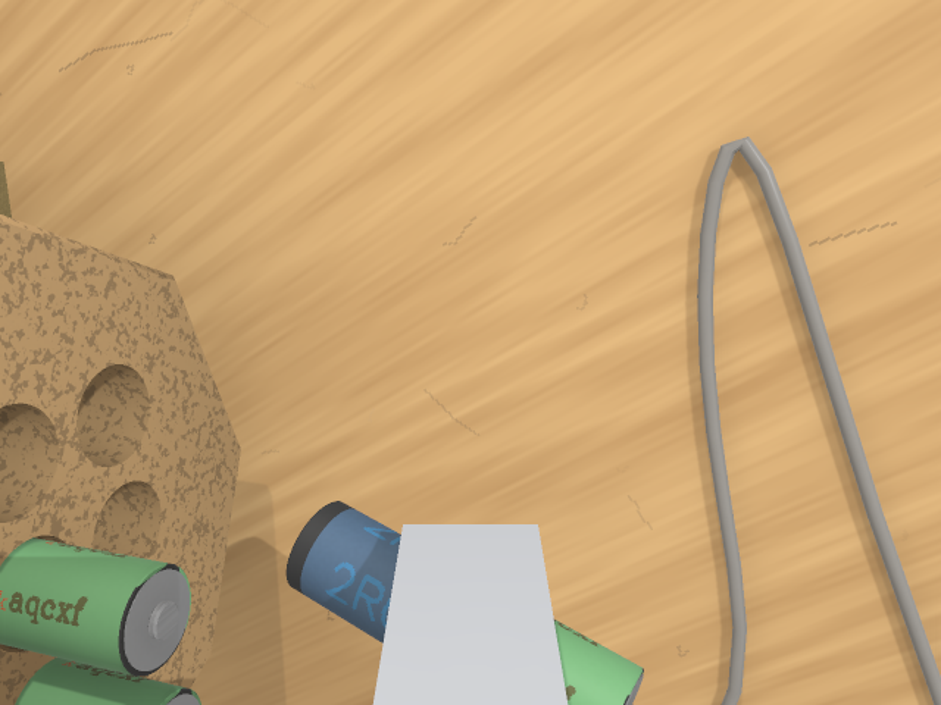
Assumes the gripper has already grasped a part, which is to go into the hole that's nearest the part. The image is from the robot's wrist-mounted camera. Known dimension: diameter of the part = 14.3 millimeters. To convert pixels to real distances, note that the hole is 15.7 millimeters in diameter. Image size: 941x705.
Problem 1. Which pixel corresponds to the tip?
(316,543)
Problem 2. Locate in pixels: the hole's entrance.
(128,530)
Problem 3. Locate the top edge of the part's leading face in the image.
(338,500)
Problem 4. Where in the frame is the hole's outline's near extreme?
(95,525)
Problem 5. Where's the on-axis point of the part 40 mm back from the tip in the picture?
(553,681)
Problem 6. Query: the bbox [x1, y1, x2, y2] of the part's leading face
[284, 499, 345, 586]
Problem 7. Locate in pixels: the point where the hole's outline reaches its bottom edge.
(115,581)
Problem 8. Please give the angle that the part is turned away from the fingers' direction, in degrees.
63°
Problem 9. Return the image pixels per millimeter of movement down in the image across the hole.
6.6
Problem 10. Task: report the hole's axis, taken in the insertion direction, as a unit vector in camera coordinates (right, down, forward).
[-0.95, -0.08, 0.30]
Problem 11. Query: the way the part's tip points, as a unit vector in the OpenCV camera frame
[-0.85, -0.37, 0.37]
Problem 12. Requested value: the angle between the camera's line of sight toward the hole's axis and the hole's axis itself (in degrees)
53°
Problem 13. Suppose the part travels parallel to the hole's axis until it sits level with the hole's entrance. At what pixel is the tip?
(140,513)
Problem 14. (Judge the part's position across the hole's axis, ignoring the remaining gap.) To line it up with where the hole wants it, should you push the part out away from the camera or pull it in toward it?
Pull in
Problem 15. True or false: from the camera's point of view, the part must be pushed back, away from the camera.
False
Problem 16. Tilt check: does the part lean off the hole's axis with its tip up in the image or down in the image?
up
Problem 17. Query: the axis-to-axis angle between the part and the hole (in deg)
18°
